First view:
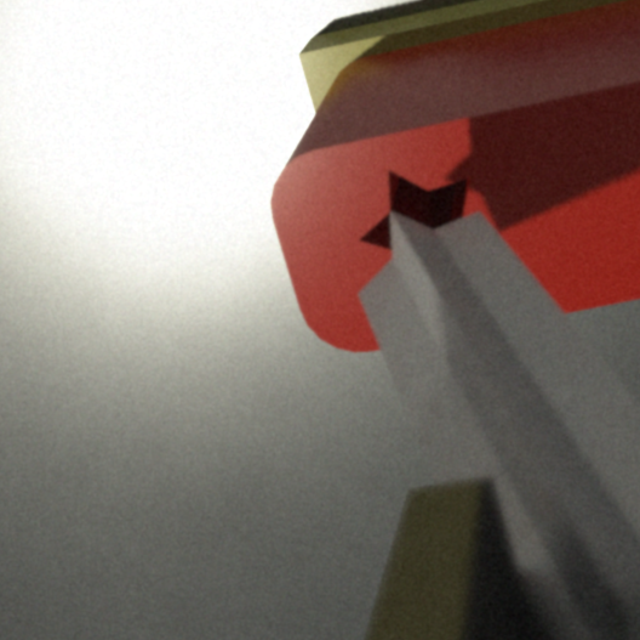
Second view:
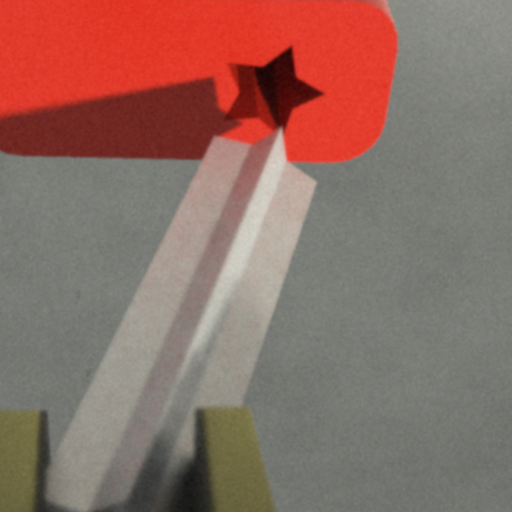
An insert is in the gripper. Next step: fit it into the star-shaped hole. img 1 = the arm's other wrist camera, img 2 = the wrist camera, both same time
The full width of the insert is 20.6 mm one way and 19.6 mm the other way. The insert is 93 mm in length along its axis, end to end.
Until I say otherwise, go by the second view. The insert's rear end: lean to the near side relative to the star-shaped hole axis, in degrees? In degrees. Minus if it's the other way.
3

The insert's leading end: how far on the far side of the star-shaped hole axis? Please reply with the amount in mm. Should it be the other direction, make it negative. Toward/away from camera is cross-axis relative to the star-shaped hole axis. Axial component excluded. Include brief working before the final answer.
The second view: tip at [260, 169], star-shaped hole at [269, 92]
The first view: tip at [429, 267], star-shaped hole at [425, 226]
Let g be the gap along the axis, d the offset away from the second view's camera, and s the offset to the right in the second view
s ≈ -3.5 mm
In the second view it looks 13.6 mm out along the axis: 0.49 g + 0.87 d + 0.01 s = 13.6
In the first view it looks 5.6 mm out along the axis: 0.36 g - 0.77 d + 0.53 s = 5.6
Solving: g = 24.6 mm, d = 1.8 mm
Final answer: 1.8

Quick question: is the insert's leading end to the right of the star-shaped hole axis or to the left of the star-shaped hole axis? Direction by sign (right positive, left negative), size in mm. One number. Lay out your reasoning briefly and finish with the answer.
Tip at [260, 169], star-shaped hole at [269, 92]
Gap along the axis ≈ 24.6 mm
Pushed straight in, it lands at [253, 103]
Its miss has a component of 17.3 px left
Scale that way ≈ 5.0 px/mm
Offset = 17.3 / 5.0 = 3.5 mm
Final answer: -3.5

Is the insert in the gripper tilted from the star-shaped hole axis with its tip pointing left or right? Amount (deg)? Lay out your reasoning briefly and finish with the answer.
Tip at [260, 169]
50 mm back along its center line: [190, 337]
If it were straight, that would be at [278, 348]
The difference has a component of 86.5 px left
At about 6.61 px/mm, that's 86.5 / 6.61 = 13.1 mm
Its rear end leans asin(13.1 / 50) = 15° that way, so its tip points right
Final answer: Right, 15 deg

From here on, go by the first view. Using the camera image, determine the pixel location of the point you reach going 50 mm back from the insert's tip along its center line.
[523, 423]

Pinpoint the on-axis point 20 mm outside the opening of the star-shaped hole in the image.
[415, 274]

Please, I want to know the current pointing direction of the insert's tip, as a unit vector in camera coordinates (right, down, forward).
[-0.26, -0.30, 0.92]

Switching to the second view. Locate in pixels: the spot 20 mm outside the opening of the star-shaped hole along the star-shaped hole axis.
[276, 144]

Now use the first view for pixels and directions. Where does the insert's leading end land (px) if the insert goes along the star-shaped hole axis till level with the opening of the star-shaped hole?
[440, 208]
